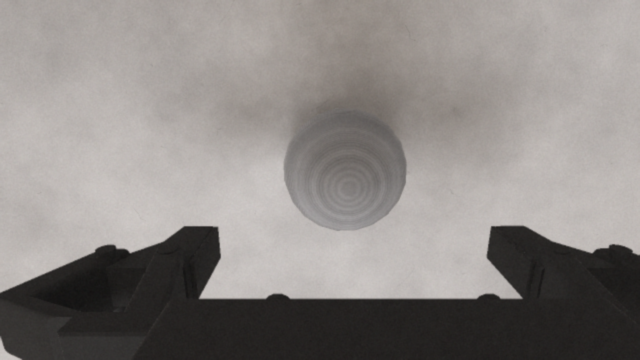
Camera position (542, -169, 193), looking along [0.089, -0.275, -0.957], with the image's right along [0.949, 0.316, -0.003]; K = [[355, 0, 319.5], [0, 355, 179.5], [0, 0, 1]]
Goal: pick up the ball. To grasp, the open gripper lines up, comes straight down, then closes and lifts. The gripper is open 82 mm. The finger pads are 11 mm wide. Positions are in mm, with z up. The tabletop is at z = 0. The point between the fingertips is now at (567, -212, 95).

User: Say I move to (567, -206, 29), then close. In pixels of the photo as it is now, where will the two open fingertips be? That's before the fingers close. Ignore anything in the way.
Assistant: (259, 167) and (431, 167)

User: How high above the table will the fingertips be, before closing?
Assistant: 29 mm

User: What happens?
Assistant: It's held firmly, and lifts cleanly.

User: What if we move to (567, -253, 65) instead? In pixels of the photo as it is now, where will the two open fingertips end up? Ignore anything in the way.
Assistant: (216, 291) and (412, 291)

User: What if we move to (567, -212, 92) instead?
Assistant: (222, 237) and (483, 237)
